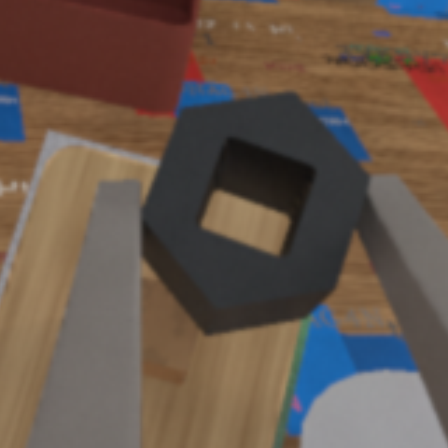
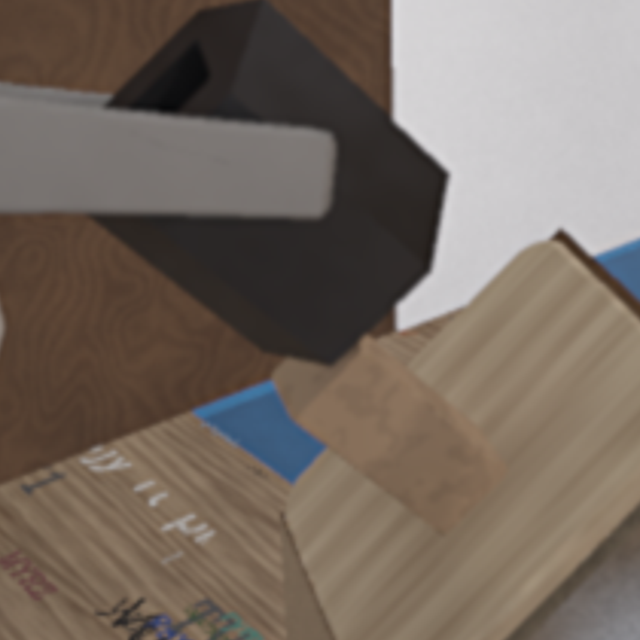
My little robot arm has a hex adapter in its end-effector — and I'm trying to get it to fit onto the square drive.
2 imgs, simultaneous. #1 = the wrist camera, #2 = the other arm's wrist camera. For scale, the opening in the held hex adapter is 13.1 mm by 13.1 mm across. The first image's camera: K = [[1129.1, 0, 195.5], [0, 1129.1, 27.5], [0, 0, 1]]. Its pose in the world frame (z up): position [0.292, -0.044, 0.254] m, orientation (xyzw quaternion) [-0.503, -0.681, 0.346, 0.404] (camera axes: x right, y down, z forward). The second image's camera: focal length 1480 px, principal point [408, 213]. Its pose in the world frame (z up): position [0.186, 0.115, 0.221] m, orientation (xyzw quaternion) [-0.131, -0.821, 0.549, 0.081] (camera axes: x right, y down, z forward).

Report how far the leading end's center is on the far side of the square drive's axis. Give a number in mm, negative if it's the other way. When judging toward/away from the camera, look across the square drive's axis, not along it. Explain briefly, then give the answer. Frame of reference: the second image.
Leading end at [357, 265], square drive at [314, 363]
Gap along the axis ≈ 10.1 mm
Pushed straight on, it lands at [413, 312]
Its miss has a component of 43.9 px closer to the camera
Scale that way ≈ 3.97 px/mm
Offset = 43.9 / 3.97 = 11.1 mm
Answer: -11.1

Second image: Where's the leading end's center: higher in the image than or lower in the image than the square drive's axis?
Higher

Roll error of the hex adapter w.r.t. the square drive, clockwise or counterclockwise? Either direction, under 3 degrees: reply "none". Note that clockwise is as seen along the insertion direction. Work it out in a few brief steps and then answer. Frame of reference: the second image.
Across its leading end, its midline runs from [270, 348] to [446, 179]
Matched to the square drive, that would run from [272, 353] to [443, 175]
So it's rolled about 5° clockwise
Answer: Clockwise

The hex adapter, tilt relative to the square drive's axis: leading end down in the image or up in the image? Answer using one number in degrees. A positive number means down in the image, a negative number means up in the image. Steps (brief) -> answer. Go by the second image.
Leading end at [357, 265]
30 mm back along its center line: [173, 108]
If it were straight, that would be at [174, 107]
The difference has a component of 1.0 px down in the image
At about 9.12 px/mm, that's 1.0 / 9.12 = 0.1 mm
Its tail end leans asin(0.1 / 30) = 0° that way
Answer: 0
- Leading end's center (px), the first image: [239, 241]
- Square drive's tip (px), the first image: [160, 322]
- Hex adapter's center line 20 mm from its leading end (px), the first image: [249, 214]
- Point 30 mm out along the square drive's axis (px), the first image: [162, 295]
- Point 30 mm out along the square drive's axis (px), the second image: [142, 225]
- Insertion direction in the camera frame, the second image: [0.65, 0.59, 0.47]
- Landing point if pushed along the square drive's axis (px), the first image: [235, 252]
